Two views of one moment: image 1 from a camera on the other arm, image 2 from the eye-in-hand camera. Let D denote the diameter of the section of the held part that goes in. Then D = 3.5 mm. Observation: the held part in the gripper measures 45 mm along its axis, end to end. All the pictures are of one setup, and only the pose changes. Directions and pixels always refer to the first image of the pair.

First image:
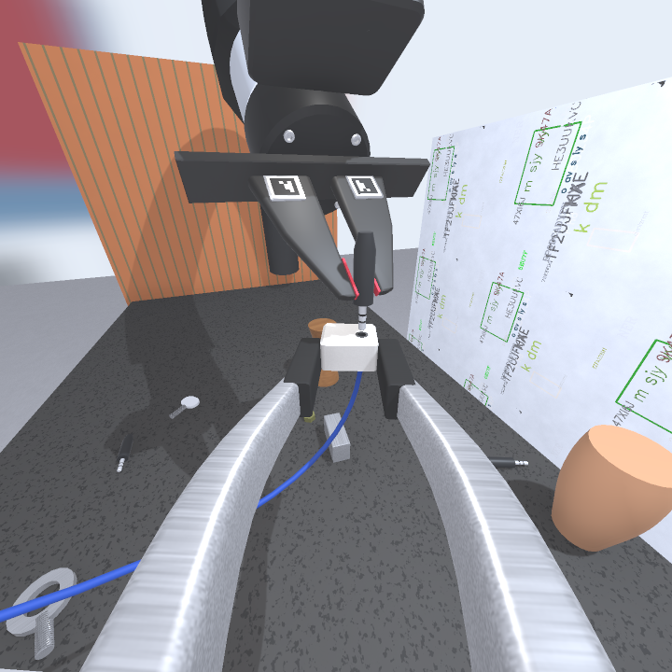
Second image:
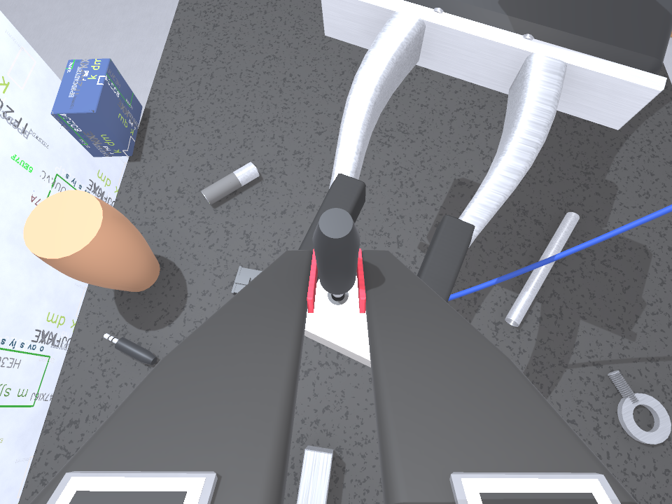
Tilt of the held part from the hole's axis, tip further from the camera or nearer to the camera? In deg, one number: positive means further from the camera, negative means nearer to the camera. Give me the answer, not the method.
0.0

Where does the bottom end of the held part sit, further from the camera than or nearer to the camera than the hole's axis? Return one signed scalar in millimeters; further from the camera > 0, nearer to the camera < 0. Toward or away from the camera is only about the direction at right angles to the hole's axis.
0.0

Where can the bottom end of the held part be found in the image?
[361, 329]

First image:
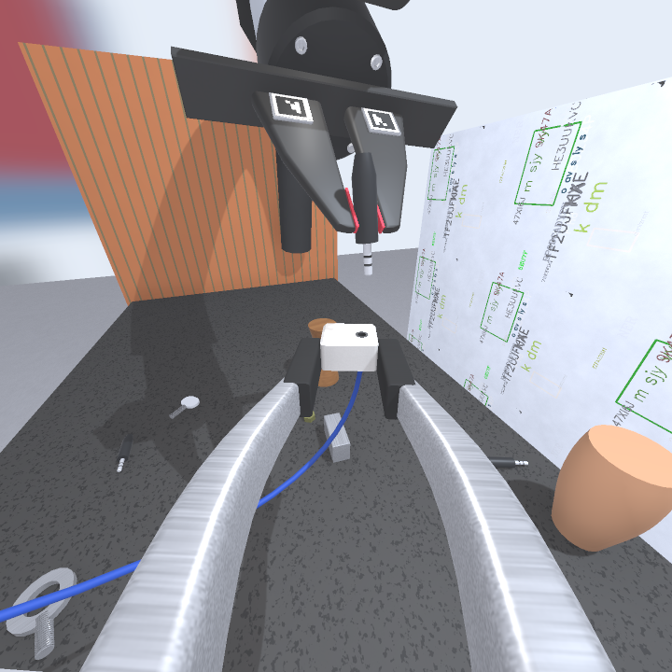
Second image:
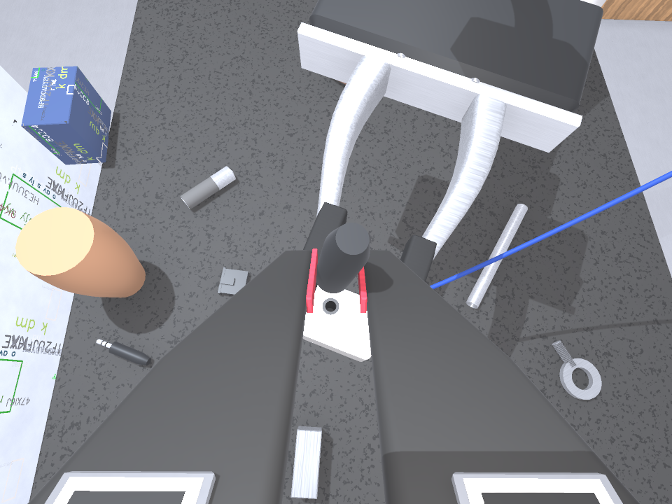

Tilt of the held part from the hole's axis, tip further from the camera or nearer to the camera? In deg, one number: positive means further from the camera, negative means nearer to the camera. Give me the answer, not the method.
-1.3

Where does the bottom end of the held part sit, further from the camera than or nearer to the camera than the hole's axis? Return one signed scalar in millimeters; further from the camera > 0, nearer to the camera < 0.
0.6

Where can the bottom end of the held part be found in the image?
[368, 275]

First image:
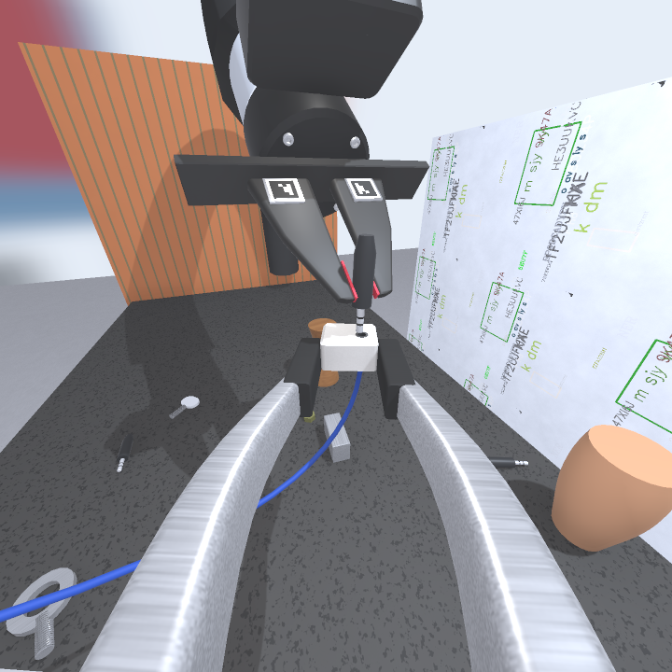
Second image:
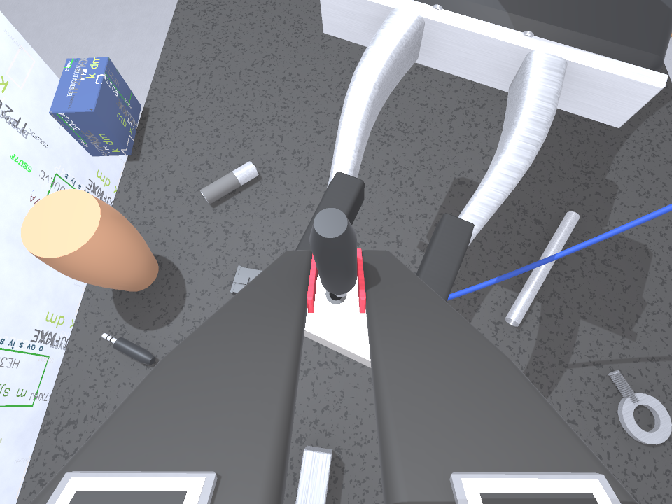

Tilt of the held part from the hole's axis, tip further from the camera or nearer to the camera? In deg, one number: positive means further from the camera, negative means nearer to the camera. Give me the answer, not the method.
-1.0

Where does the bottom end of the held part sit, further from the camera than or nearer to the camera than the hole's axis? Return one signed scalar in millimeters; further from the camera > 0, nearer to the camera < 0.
-0.7

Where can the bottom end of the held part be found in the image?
[359, 332]

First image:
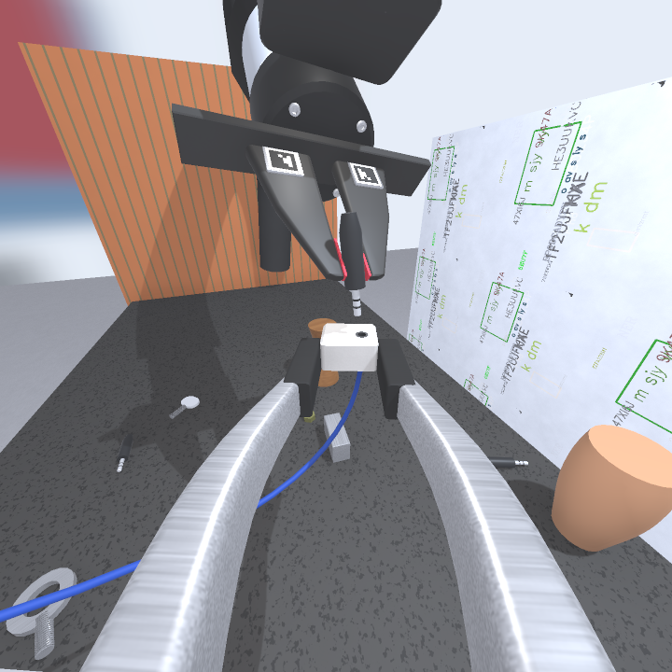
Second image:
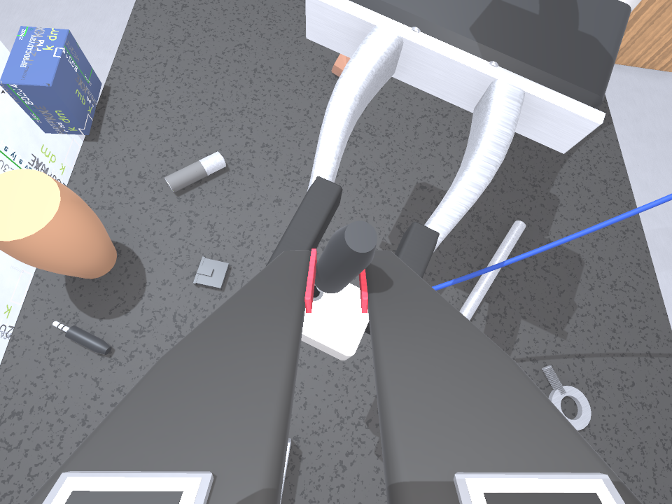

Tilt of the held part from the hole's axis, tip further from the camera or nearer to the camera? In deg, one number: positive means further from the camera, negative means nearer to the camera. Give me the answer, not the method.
-1.4

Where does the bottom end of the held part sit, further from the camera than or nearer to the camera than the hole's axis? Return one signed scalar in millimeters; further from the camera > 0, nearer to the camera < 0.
0.1

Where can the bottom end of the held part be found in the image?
[357, 315]

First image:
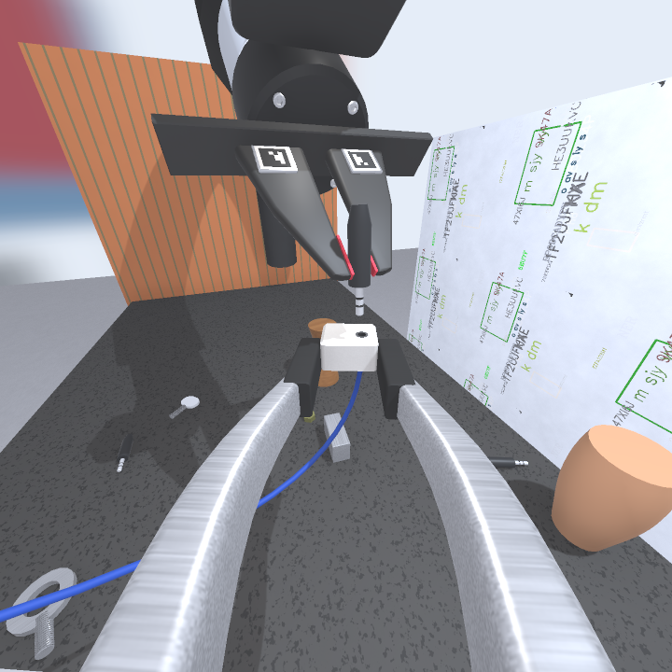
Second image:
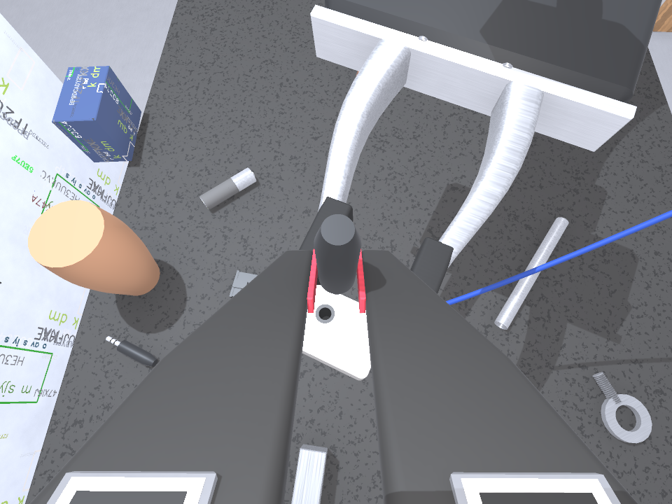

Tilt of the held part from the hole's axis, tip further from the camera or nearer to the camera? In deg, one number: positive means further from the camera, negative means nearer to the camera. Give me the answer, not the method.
-1.1

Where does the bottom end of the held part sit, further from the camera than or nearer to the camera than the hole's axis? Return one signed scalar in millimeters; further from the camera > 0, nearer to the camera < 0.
-5.7

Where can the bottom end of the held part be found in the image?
[359, 314]
